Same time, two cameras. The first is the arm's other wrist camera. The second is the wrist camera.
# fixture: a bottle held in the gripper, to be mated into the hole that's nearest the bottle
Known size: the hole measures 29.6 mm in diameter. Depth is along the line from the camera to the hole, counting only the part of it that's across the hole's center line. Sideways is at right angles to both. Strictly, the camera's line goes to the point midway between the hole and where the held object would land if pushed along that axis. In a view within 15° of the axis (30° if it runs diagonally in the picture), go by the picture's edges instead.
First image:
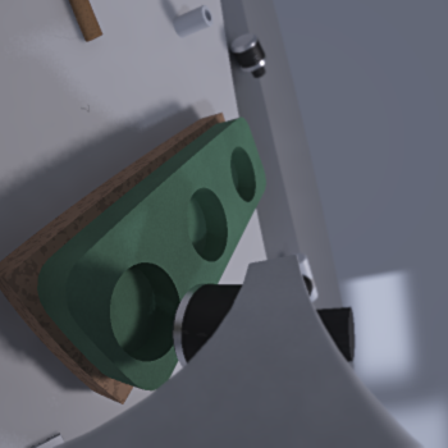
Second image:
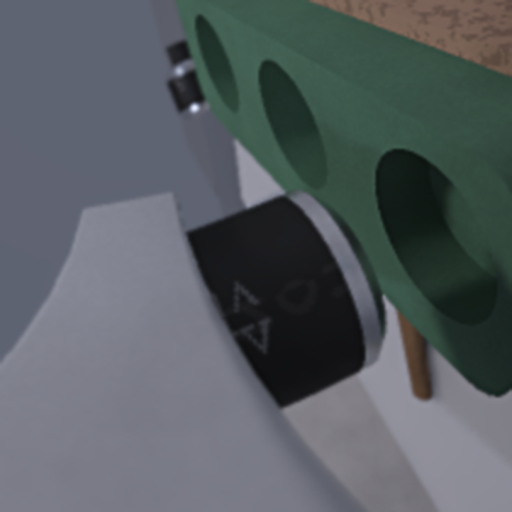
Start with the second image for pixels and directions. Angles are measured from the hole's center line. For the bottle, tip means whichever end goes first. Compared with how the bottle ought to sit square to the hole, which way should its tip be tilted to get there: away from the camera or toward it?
Toward it
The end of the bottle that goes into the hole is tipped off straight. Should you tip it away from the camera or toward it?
toward
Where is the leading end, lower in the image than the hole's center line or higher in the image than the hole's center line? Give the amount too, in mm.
Higher, 2 mm
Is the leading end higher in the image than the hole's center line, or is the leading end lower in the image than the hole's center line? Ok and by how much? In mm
Higher, 2 mm
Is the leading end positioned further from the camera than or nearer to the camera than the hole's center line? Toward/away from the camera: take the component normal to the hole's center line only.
Nearer
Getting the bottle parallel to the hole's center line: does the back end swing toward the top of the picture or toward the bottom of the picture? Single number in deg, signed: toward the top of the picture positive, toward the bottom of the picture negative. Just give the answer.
-2
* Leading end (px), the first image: (197, 330)
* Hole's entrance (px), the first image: (149, 312)
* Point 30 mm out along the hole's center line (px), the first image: (243, 319)
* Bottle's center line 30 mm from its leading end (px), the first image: (310, 336)
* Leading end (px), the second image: (341, 273)
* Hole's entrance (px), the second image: (430, 239)
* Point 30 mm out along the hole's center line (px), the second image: (239, 339)
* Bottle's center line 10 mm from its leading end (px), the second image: (271, 305)
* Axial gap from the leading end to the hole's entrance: 15 mm
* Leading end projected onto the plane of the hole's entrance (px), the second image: (433, 220)
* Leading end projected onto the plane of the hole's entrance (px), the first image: (155, 325)
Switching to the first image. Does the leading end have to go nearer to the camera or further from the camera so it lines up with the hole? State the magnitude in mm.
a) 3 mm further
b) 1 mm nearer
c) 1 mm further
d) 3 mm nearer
d
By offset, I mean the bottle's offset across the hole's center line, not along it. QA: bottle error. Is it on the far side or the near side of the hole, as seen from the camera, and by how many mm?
Far side, 3 mm
